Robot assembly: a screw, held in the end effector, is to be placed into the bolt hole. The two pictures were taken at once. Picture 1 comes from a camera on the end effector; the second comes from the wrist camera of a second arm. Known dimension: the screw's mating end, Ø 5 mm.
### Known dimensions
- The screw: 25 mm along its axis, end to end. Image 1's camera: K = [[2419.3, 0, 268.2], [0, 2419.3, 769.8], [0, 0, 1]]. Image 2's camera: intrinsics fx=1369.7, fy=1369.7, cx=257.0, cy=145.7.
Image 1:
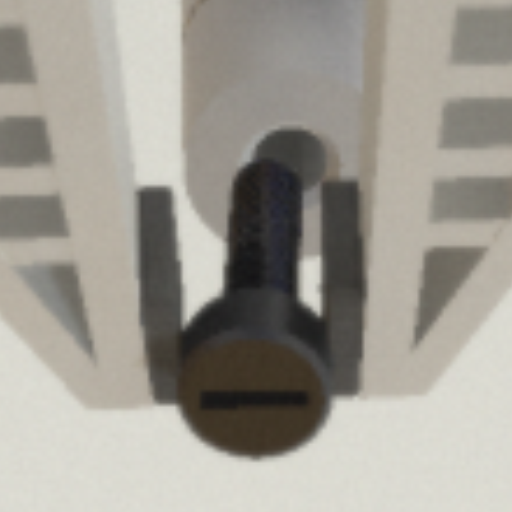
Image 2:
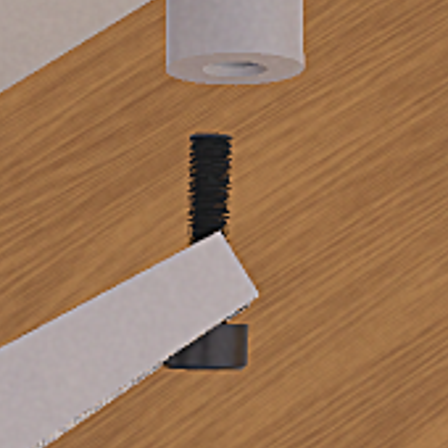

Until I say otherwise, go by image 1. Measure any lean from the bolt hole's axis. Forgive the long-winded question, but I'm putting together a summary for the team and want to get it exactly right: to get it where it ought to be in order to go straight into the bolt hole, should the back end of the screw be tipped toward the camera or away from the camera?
Away
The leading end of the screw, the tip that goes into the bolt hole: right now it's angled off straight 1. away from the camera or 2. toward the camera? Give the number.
1
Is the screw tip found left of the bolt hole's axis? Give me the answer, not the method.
yes
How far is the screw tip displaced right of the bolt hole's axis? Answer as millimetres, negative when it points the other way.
-2
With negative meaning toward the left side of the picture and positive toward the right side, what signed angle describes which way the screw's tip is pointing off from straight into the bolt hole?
+3°
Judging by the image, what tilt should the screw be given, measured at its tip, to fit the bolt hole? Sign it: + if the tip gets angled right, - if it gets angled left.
-3°
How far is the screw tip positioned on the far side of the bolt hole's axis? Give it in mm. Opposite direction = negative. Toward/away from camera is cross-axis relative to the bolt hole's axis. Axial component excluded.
-3
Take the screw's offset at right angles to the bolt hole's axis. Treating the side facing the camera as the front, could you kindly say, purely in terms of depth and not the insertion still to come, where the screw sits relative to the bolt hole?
In front of it
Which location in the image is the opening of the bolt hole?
(290, 168)
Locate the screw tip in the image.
(267, 189)
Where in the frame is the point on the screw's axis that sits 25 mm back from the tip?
(254, 396)
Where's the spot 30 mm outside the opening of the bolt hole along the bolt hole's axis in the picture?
(309, 422)
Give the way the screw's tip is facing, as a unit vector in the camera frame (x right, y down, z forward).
[0.03, -0.67, 0.74]
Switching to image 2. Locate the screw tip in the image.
(211, 135)
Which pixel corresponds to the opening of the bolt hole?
(234, 69)
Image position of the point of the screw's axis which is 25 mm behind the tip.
(203, 365)
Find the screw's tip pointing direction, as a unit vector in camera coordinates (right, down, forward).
[0.03, -0.99, 0.12]
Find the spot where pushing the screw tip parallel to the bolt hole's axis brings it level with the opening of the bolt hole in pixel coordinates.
(210, 73)
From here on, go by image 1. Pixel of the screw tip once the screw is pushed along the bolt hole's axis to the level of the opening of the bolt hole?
(263, 135)
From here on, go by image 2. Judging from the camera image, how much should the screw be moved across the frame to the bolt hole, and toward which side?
3 mm toward the right
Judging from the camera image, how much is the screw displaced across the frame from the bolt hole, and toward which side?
3 mm toward the left
